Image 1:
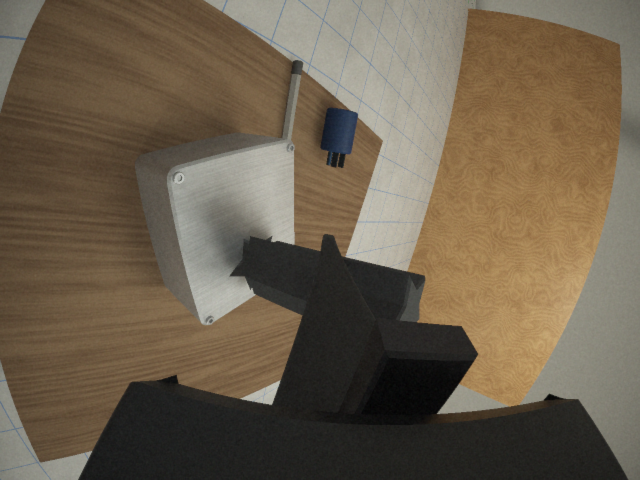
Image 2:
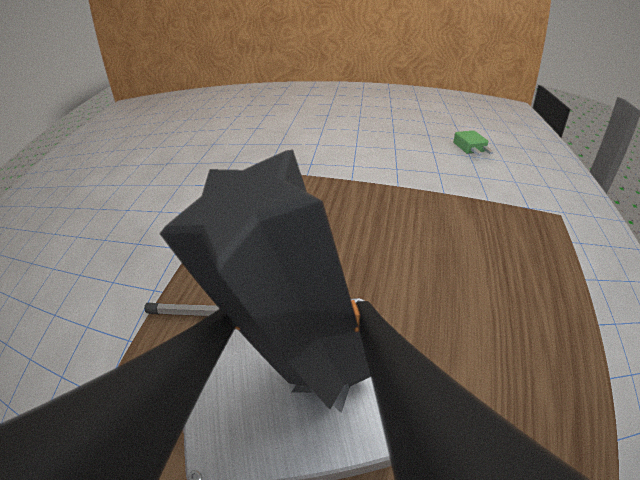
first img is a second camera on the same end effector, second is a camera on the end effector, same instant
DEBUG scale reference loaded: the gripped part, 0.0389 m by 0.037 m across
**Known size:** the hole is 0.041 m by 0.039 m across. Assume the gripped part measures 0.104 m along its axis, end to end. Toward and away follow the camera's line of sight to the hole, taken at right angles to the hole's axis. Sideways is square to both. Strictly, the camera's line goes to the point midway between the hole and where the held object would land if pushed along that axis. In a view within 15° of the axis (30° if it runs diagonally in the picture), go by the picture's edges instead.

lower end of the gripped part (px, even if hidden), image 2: [329, 368]
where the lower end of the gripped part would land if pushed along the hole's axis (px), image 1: [254, 261]
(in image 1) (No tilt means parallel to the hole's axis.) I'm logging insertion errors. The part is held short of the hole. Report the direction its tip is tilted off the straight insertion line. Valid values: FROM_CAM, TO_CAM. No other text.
FROM_CAM
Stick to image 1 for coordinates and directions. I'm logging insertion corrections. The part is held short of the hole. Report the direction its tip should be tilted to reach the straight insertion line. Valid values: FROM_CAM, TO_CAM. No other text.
TO_CAM
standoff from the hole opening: 3.5 mm
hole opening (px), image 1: [254, 261]
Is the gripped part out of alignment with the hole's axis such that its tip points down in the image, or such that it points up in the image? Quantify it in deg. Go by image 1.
down, 7°
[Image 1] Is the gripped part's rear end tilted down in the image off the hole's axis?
no
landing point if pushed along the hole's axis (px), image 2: [329, 371]
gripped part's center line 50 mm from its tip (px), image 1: [317, 283]
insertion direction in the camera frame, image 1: [-0.79, -0.33, 0.52]
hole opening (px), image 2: [331, 371]
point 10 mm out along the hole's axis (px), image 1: [264, 267]
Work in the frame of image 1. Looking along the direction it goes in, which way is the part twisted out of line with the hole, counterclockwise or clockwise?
It's twisted 11° clockwise out of line.
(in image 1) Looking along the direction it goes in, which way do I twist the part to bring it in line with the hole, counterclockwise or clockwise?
Twist it 11° counterclockwise.
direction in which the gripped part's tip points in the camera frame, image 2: [0.22, 0.67, 0.70]
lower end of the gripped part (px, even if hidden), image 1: [258, 263]
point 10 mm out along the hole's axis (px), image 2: [330, 363]
